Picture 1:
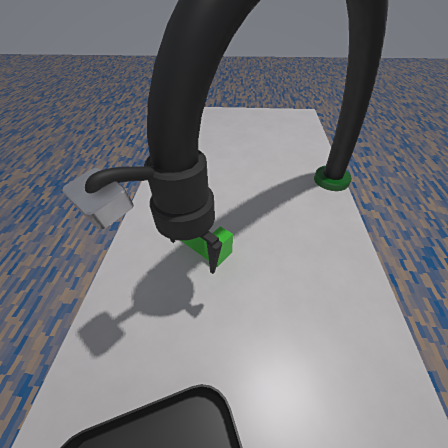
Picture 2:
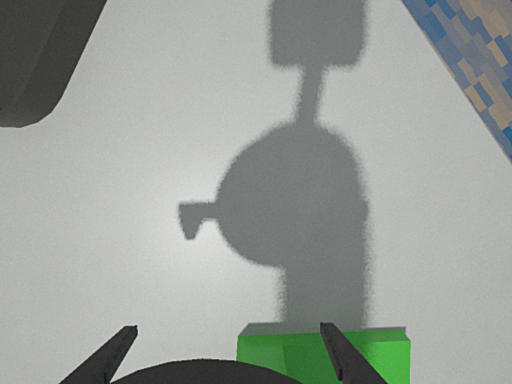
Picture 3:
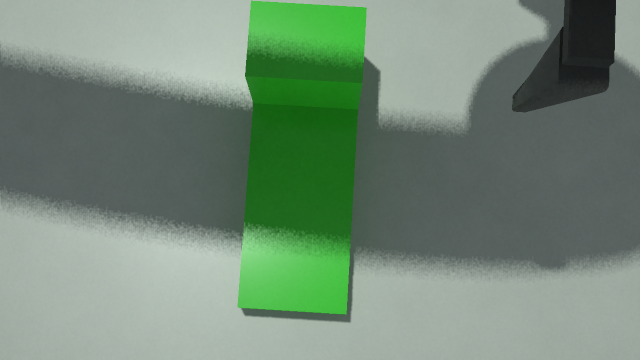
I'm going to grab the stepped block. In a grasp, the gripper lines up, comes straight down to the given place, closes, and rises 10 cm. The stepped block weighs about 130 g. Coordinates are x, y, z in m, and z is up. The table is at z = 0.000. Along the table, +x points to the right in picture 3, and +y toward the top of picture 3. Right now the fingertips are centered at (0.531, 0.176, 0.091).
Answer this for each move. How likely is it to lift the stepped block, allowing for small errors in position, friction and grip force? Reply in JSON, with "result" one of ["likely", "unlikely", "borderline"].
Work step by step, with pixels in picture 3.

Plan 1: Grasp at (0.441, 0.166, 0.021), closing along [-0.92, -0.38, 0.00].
Open fingertips: (190, 103) and (366, 33)
Their height above the table: 0.021 m
Way in: clear.
The fingers overlap it by 0.035 m from their tips.
Width at the pads: 0.049 m
Once gripped, the pads press on it about 10° from head-on.
Weight: about 130 g
Center of mass: (303, 127), 0.033 m horizontally from the middle of where it's gripped
The pads can hold that.
Answer: {"result": "likely"}
